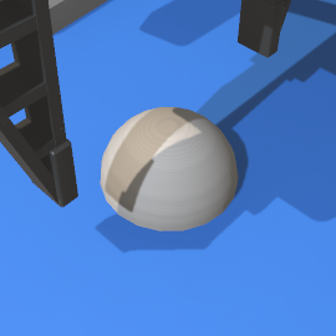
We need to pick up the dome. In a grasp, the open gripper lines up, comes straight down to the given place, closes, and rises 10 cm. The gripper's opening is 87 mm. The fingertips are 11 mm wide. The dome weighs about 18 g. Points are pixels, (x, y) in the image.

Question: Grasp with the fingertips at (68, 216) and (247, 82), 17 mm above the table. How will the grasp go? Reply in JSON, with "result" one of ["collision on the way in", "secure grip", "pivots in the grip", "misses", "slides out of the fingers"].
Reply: {"result": "slides out of the fingers"}
